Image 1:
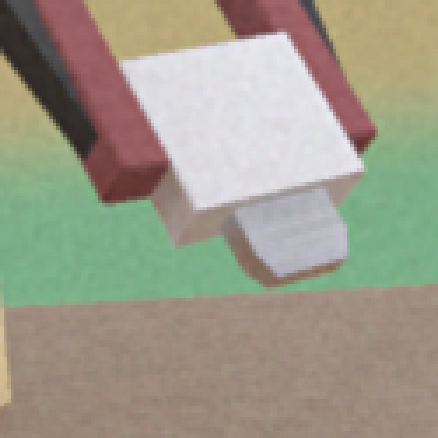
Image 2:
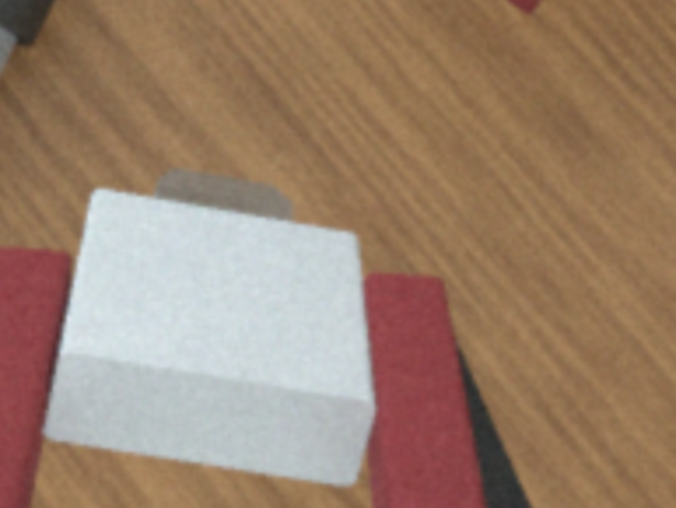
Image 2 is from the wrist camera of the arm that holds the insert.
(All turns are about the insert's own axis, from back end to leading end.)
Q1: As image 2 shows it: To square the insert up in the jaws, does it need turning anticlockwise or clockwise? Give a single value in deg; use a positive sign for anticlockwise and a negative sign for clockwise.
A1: 7

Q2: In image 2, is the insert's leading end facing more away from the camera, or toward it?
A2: Away

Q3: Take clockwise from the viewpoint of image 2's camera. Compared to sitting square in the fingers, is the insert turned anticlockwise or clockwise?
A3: Clockwise

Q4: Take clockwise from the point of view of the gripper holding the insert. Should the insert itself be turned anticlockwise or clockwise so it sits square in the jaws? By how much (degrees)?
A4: 7 degrees anticlockwise
